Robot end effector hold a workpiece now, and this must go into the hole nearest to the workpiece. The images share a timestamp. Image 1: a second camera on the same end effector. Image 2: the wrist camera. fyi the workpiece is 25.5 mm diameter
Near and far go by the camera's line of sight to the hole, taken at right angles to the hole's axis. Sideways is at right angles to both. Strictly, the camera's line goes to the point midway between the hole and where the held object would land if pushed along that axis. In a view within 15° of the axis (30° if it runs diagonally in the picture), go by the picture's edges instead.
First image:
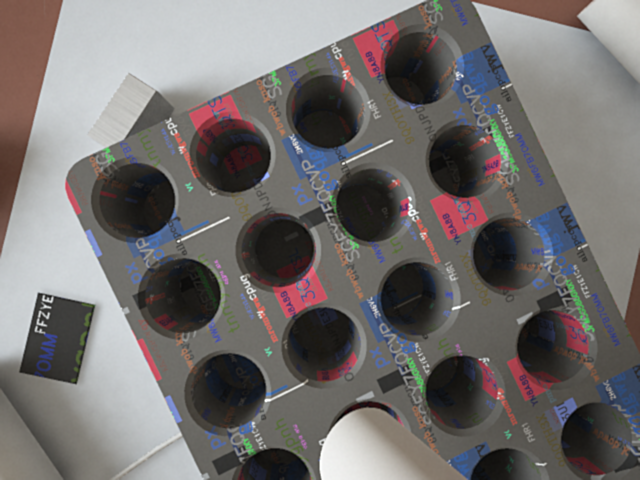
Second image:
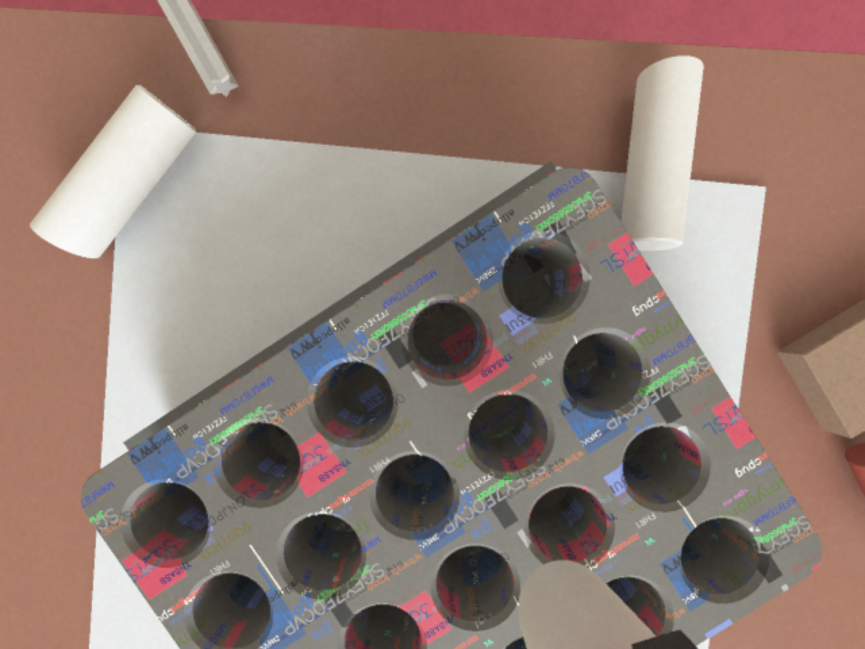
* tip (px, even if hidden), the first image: x=361, y=453
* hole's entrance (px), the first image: x=369, y=441
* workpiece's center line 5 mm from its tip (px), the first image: x=370, y=463
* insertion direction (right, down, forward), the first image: [-0.03, 0.01, 1.00]
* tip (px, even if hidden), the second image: x=566, y=614
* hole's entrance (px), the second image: x=569, y=527
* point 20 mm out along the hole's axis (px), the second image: x=597, y=571
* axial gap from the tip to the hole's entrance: 24.7 mm
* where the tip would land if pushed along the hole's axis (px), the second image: x=539, y=552
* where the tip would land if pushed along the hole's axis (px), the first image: x=350, y=410
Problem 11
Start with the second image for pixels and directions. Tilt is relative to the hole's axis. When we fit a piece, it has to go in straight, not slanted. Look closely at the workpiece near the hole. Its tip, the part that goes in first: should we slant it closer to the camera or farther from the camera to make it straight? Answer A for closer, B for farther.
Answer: A
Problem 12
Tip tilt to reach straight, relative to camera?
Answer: 17° toward the camera.
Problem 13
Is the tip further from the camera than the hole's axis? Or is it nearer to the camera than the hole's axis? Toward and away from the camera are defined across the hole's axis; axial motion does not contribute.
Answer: further
